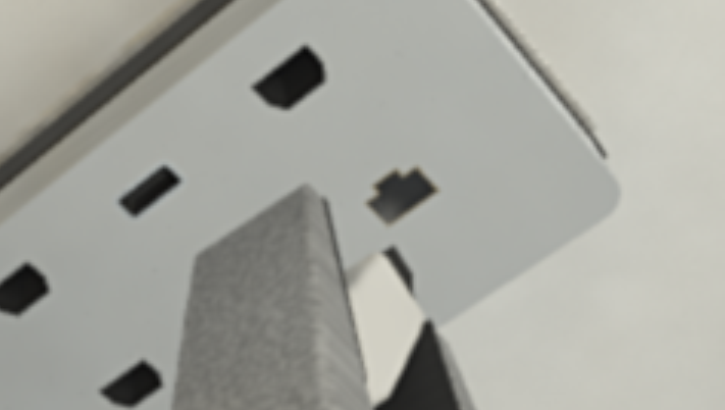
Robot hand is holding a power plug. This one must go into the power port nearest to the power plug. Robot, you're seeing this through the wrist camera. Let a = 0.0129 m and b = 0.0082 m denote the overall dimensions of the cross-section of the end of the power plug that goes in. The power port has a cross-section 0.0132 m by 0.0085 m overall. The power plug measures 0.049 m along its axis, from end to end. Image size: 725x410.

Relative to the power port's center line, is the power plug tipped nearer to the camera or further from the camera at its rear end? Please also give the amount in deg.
27 degrees nearer
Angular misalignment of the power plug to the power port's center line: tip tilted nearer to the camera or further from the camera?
Further
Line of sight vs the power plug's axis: 17 degrees
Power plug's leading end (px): (373, 290)
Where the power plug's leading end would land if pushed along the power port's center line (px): (331, 121)
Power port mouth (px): (292, 81)
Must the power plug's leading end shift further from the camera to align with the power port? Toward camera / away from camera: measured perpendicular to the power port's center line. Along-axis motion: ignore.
No
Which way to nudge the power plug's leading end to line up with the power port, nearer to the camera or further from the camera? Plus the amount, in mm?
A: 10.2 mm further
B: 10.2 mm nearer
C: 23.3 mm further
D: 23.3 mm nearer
B
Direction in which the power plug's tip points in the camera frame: [0.30, -0.09, 0.95]
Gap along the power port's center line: 51.5 mm
